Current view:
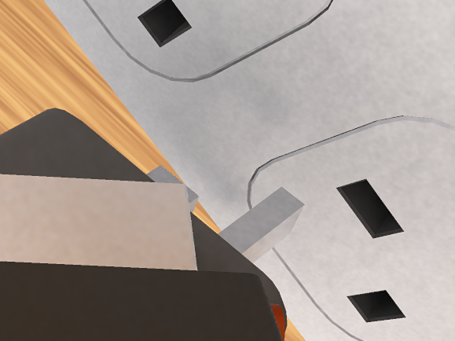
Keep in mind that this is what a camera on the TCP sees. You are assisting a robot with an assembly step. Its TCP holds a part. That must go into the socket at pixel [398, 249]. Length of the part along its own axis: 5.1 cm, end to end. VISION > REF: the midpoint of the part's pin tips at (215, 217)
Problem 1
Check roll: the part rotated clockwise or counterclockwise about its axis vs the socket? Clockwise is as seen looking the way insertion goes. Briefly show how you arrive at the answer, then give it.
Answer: Across its tip, its midline runs from (160, 172) to (274, 266)
Matched to the socket, that would run from (178, 151) to (251, 283)
So it's rolled about 33° counterclockwise
Answer: counterclockwise
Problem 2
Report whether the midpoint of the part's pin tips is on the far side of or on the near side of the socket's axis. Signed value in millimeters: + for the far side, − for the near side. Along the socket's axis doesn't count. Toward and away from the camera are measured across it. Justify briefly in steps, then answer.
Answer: Tip at (215, 217), socket at (398, 249)
Gap along the axis ≈ 10.5 mm
Pushed straight in, it lands at (250, 176)
Its miss has a component of 27.5 px to the far side
Scale that way ≈ 4.37 px/mm
Offset = 27.5 / 4.37 = 6.3 mm
Answer: 6.3
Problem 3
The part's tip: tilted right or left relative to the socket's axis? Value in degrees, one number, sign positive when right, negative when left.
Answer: 10
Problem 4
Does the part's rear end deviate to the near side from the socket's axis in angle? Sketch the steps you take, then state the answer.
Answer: Tip at (215, 217)
10 mm back along its center line: (171, 249)
If it were straight, that would be at (178, 260)
The difference has a component of 3.1 px to the near side
At about 3.79 px/mm, that's 3.1 / 3.79 = 0.8 mm
Its rear end leans asin(0.8 / 10) = 5° that way, so its tip points to the far side
Answer: yes
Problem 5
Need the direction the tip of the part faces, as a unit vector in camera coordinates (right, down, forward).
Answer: [0.72, -0.46, 0.53]
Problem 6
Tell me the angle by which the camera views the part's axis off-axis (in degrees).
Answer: 51
